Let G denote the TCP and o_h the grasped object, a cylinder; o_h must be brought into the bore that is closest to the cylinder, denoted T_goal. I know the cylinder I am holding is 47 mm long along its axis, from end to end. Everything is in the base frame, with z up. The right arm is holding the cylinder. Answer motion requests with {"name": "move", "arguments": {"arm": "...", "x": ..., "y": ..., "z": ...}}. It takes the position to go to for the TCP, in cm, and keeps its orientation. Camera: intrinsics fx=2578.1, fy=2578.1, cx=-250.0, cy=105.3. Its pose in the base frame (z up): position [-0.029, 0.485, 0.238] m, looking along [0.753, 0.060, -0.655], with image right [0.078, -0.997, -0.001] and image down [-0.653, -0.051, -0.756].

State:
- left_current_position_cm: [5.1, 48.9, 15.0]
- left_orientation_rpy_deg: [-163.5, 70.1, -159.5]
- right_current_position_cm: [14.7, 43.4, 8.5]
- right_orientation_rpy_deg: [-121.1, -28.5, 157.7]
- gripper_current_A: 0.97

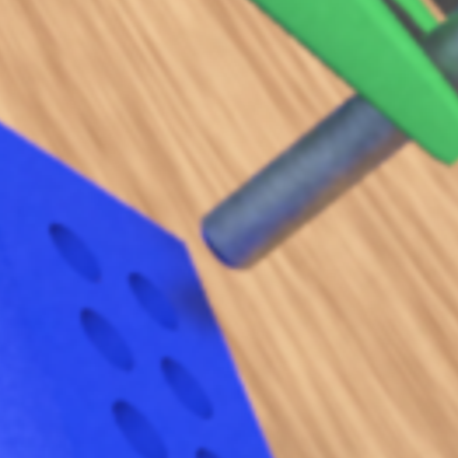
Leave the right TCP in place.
{"name": "move", "arguments": {"arm": "right", "x": 14.7, "y": 43.4, "z": 8.5}}
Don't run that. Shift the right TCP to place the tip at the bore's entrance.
{"name": "move", "arguments": {"arm": "right", "x": 14.6, "y": 43.9, "z": 7.9}}
